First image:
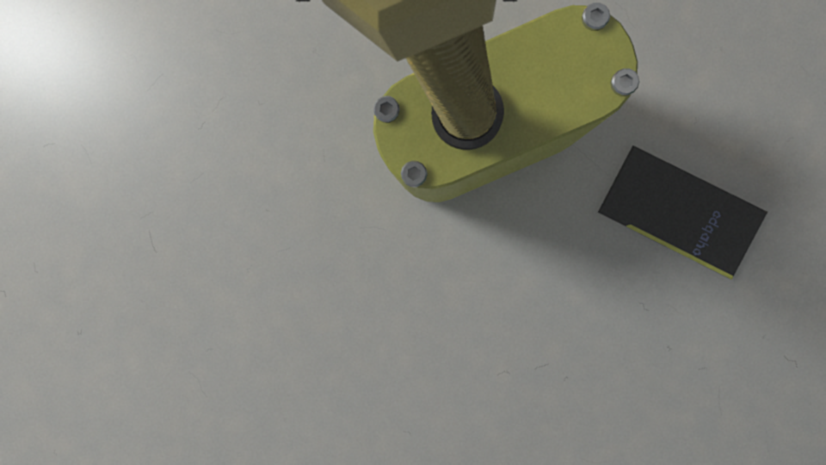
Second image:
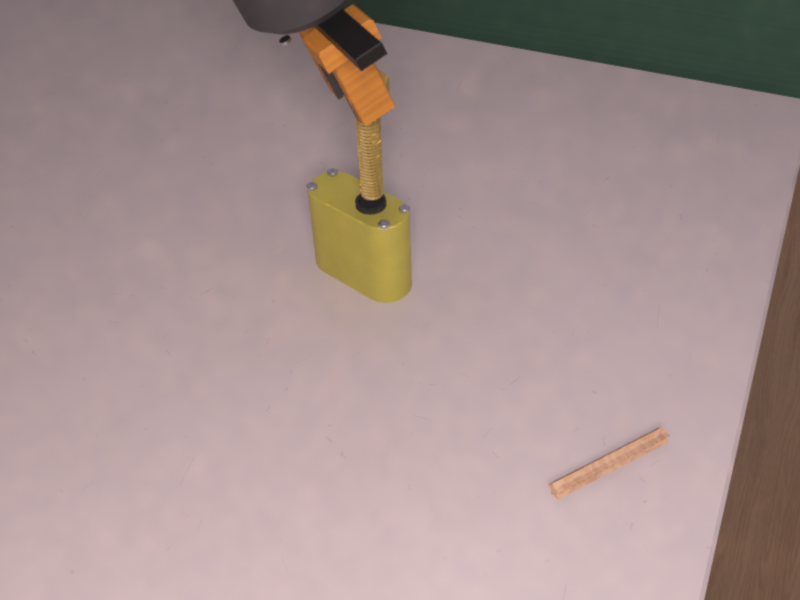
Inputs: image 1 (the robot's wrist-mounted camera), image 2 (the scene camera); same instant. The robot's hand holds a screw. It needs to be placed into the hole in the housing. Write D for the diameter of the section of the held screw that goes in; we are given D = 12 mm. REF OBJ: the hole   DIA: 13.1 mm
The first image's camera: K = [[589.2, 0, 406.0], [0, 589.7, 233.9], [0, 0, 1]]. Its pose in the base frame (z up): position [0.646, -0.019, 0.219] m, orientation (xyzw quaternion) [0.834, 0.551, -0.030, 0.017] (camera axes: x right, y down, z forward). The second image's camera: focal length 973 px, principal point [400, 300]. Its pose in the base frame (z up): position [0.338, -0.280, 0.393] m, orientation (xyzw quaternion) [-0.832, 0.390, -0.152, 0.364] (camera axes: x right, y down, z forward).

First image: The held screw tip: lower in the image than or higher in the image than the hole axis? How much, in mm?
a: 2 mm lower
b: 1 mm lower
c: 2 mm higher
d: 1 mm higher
b

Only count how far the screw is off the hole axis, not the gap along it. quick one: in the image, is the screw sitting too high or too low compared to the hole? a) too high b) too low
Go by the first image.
b

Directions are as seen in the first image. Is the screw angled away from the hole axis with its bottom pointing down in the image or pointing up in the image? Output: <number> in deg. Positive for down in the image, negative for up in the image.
3

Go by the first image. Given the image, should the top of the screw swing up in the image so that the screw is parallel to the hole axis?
No

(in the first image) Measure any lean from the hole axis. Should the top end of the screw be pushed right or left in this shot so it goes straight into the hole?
Right.

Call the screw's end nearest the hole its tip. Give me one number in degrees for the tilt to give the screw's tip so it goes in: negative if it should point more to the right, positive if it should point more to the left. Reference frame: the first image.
+7°
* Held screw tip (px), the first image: [468, 112]
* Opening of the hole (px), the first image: [467, 111]
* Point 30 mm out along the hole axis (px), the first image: [473, 73]
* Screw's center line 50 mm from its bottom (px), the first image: [432, 12]
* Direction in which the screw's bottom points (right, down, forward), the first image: [0.20, 0.05, 0.98]
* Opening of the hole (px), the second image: [370, 200]
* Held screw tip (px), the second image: [371, 192]
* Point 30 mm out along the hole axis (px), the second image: [367, 151]
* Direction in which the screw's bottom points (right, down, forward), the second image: [0.02, 0.63, 0.78]
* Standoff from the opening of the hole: 4 mm
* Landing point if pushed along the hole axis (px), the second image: [372, 199]
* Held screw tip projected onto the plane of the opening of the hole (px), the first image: [467, 116]

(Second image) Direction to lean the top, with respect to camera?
Away from the camera.

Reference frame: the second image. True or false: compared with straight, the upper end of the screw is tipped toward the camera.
True
